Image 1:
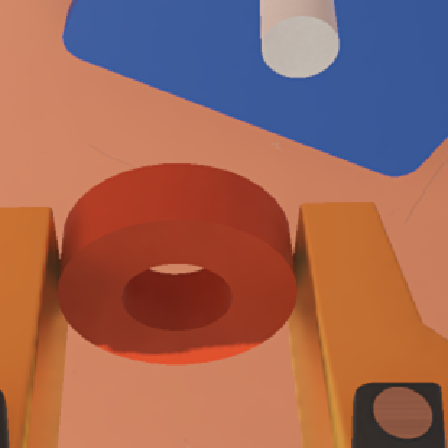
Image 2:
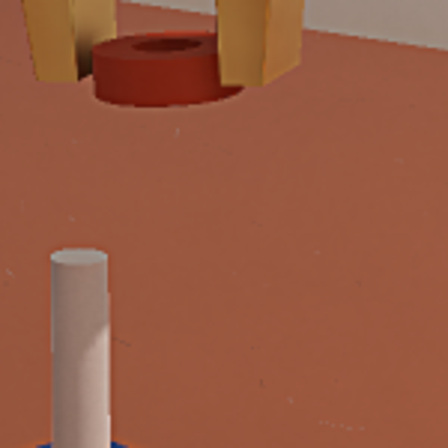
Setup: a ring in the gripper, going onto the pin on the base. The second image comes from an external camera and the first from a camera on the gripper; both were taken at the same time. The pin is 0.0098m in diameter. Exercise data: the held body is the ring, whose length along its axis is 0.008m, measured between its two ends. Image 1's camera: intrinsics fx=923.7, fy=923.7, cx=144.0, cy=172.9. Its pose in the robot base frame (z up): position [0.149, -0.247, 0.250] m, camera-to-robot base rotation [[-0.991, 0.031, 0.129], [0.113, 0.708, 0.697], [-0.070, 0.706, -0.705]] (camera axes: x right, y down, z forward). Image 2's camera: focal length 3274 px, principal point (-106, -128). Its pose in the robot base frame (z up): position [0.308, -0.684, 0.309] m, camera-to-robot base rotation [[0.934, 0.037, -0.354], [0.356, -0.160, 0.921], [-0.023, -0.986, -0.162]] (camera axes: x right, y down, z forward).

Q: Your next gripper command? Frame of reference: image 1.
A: Swing the ring's back end 3 deg left, pivoting on its leading end. Move the ring 14.8 mm right and 4.6 mm to the near side. Then guide it straight on.
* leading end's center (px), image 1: (176, 241)
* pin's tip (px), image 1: (300, 47)
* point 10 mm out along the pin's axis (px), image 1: (304, 98)
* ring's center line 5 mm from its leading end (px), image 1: (176, 276)
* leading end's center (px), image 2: (169, 92)
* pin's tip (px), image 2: (78, 256)
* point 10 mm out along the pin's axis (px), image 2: (78, 199)
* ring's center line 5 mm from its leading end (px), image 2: (167, 62)
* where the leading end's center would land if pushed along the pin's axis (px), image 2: (170, 257)
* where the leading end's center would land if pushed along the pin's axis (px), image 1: (185, 78)
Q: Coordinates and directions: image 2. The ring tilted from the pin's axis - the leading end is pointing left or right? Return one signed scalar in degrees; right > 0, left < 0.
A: 3
